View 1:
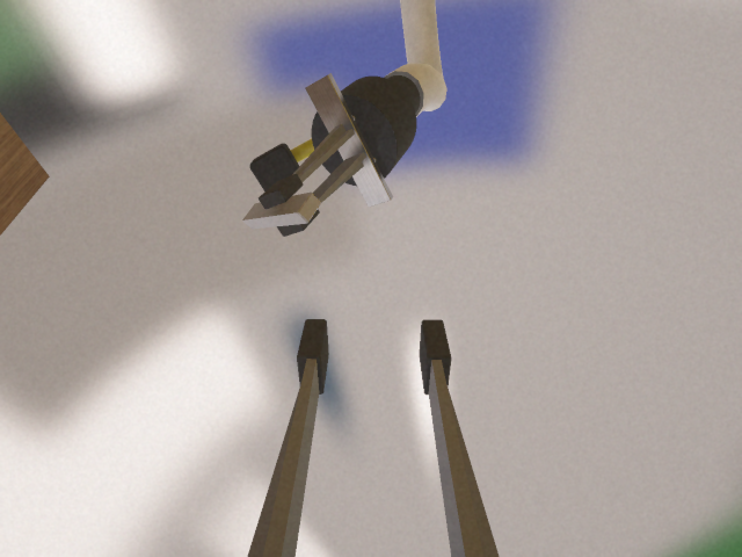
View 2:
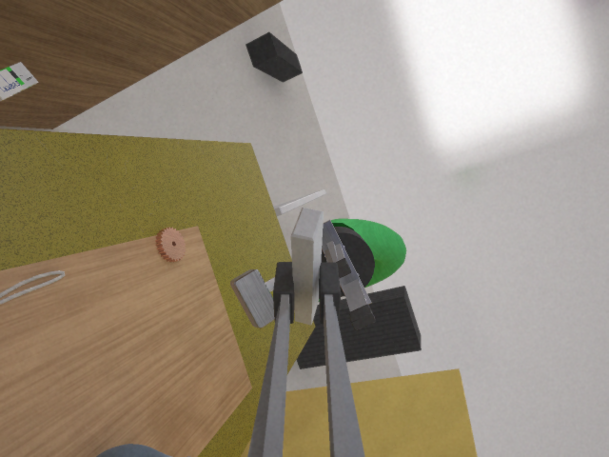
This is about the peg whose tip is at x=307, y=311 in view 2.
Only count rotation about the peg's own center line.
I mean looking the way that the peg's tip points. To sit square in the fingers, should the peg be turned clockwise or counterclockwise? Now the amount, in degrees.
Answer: counterclockwise, 15°
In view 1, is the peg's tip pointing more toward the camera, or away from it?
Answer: toward
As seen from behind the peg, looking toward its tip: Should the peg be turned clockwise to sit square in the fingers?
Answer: no
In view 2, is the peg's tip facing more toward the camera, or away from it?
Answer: away
